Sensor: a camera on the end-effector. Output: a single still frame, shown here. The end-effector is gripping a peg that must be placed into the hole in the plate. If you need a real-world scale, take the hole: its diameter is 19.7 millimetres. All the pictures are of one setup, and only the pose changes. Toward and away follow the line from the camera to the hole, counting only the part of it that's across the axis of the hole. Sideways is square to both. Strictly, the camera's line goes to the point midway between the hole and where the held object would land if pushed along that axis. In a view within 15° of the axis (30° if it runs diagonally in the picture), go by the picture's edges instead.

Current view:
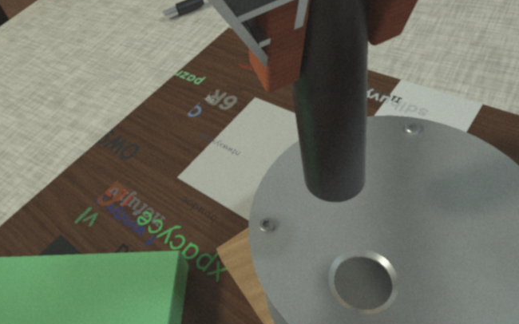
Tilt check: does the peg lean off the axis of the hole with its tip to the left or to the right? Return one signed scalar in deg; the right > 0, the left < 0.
0

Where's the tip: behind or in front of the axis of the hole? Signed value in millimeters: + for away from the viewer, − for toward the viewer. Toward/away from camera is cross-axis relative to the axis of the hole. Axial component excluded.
+16.3

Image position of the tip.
(334, 177)

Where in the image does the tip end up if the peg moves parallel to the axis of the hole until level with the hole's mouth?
(338, 236)

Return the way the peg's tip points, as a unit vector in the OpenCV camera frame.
[0.20, 0.70, 0.69]

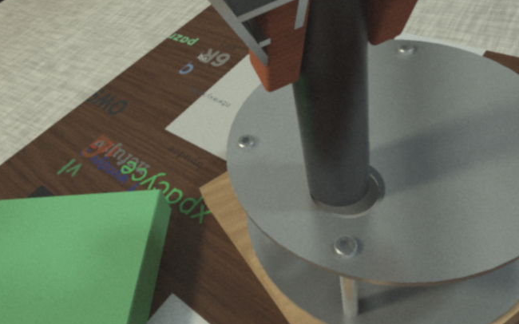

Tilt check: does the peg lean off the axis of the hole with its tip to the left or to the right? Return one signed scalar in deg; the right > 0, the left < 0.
0

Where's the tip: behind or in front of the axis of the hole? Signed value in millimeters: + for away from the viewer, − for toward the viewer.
+0.8

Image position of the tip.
(338, 181)

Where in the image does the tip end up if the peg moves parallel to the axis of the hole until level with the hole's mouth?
(338, 185)

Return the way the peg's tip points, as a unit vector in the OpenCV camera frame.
[0.22, 0.72, 0.65]

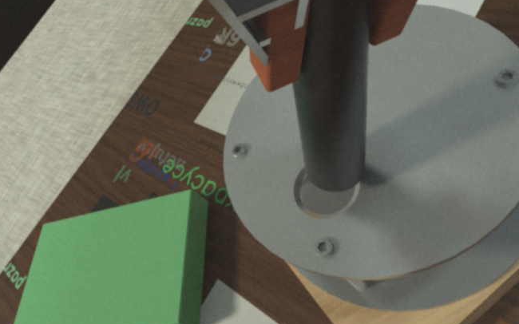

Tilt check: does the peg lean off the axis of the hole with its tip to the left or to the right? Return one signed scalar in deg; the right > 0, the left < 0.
-17

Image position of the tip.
(334, 166)

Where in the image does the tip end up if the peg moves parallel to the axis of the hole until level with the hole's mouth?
(341, 176)

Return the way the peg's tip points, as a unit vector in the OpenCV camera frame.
[0.21, 0.64, 0.74]
